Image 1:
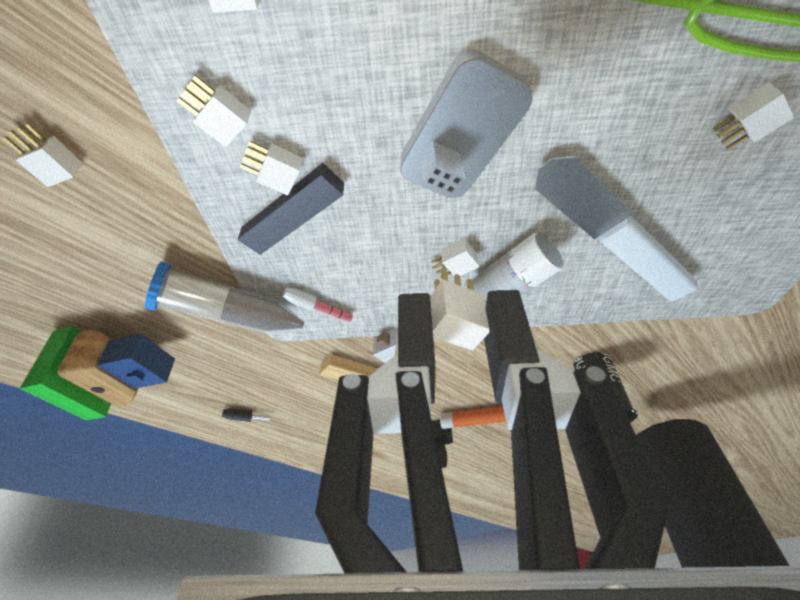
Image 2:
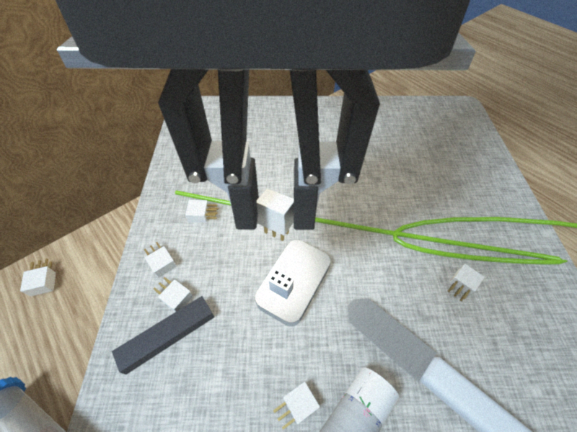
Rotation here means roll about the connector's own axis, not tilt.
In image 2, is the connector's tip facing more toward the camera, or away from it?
away
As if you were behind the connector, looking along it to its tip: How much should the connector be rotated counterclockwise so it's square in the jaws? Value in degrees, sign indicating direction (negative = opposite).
28
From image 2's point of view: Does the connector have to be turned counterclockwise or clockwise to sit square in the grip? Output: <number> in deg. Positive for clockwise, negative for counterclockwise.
-28
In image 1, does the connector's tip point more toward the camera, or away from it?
away
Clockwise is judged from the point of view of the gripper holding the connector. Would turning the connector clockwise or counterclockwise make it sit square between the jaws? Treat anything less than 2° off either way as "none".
counterclockwise
